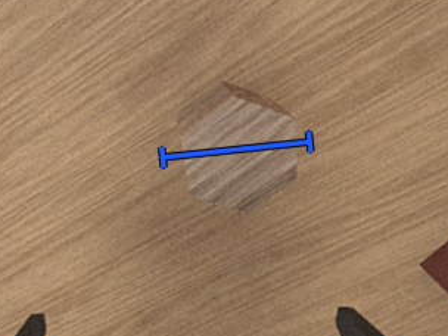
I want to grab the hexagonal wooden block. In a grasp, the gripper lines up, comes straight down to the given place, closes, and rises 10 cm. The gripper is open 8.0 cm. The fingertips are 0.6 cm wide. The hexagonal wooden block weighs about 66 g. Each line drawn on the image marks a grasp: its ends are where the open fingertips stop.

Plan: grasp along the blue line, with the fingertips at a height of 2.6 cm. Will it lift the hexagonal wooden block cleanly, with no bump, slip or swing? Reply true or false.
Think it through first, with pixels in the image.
Open fingertips: (162, 157) and (309, 141)
Way in: clear.
The fingers overlap it by 1.2 cm from their tips.
Width at the pads: 5.8 cm
Once gripped, the pads press on it head-on.
Weight: about 66 g
Center of mass: (233, 145), 0.2 cm horizontally from the middle of where it's gripped
The pads can hold that.
Answer: true
